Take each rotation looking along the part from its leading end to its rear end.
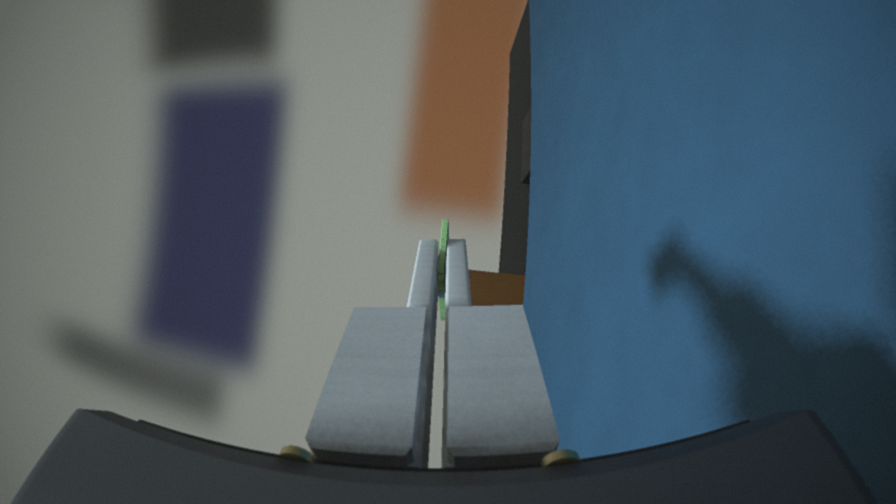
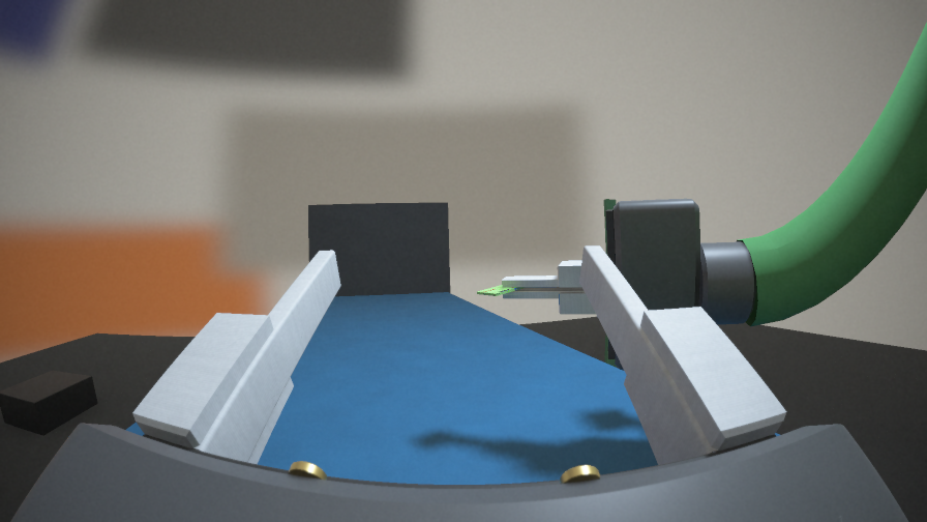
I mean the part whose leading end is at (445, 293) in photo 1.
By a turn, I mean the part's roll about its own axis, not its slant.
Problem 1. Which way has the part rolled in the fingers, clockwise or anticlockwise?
anticlockwise

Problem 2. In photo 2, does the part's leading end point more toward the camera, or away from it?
toward
